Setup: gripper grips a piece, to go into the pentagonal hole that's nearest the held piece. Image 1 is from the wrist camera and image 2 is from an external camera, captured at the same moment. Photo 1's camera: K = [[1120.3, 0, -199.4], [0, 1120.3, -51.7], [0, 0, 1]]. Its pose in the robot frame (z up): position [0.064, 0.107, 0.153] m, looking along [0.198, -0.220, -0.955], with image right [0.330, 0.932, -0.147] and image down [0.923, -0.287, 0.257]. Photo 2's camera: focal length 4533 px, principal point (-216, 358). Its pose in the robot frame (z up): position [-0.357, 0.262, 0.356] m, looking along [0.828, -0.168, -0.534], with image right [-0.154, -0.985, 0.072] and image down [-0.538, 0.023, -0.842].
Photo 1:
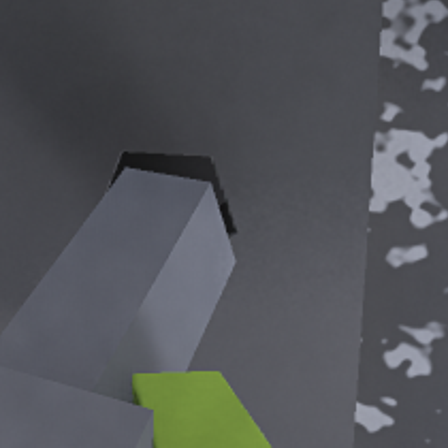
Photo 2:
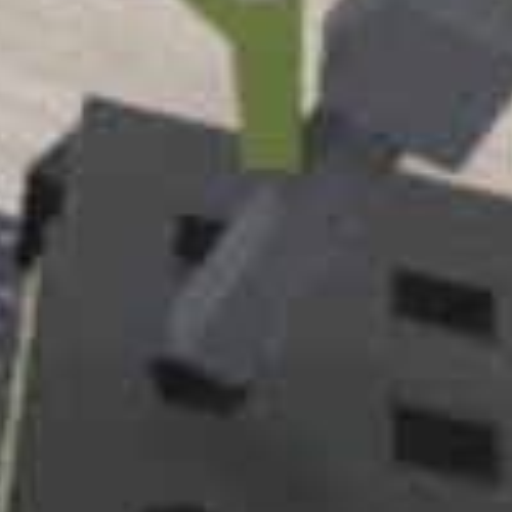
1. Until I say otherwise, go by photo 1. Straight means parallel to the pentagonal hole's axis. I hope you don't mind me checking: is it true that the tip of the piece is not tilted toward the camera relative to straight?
Yes

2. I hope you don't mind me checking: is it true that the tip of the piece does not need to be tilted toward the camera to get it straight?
No

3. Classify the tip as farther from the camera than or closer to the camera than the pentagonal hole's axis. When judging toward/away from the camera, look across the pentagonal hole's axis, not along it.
closer

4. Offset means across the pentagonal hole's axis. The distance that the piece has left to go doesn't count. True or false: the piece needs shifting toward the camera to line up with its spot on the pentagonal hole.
False

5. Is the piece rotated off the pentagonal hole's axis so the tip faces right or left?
right

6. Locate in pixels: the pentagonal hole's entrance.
(165, 207)

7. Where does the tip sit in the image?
(167, 226)

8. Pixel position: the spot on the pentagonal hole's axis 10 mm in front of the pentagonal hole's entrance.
(167, 254)

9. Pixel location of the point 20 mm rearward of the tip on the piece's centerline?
(109, 322)

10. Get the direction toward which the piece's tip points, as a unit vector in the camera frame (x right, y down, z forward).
[0.53, -0.22, 0.82]

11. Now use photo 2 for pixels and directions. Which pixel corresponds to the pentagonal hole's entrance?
(199, 384)

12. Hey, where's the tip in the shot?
(210, 351)

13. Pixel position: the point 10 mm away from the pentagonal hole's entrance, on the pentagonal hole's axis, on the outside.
(218, 322)

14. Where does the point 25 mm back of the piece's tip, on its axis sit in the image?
(309, 211)

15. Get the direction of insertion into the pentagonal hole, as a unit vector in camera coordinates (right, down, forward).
[-0.20, 0.82, 0.54]

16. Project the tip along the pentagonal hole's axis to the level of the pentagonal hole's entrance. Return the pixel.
(198, 388)

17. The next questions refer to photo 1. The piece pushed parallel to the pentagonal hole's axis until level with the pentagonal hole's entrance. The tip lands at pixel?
(165, 199)
